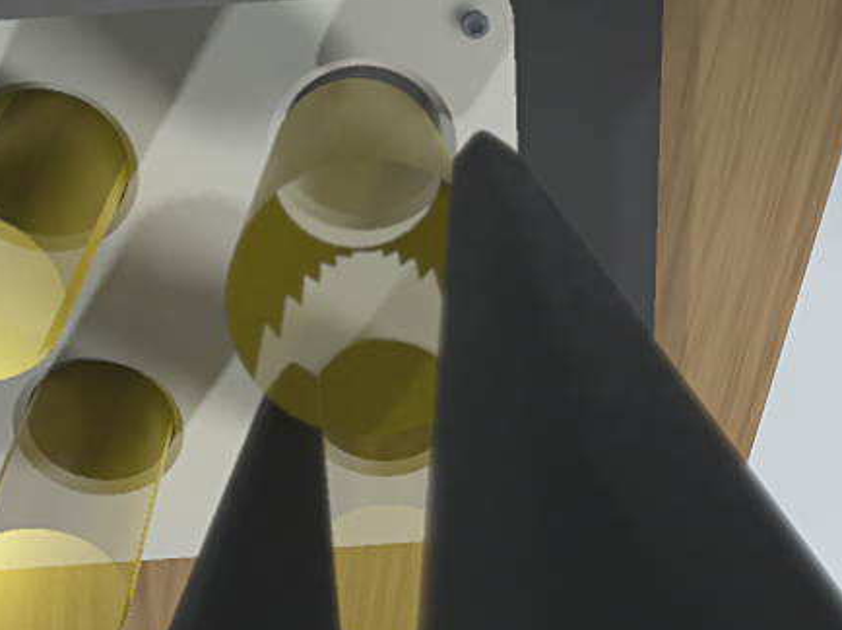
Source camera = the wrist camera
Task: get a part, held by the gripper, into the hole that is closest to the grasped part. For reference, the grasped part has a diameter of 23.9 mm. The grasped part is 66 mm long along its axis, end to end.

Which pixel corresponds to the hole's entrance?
[362, 147]
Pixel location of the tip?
[357, 162]
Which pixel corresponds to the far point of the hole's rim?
[361, 220]
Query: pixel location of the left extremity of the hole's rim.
[279, 145]
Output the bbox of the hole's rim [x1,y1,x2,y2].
[279, 69, 444, 220]
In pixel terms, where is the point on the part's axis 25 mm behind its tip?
[360, 199]
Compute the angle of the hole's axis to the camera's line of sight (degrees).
24.2
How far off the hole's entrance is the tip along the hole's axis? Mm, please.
9.9 mm
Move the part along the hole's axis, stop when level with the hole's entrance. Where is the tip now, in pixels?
[357, 134]
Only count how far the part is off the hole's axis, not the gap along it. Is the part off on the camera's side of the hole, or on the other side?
the camera's side
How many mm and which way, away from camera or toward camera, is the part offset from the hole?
2.1 mm toward the camera.
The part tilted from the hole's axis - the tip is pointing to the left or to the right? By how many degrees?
1.1 degrees left
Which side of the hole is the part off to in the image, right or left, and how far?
Left, 0.7 mm
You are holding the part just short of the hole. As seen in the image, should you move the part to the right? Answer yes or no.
Yes
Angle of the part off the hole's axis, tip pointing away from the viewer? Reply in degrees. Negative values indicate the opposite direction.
15.0
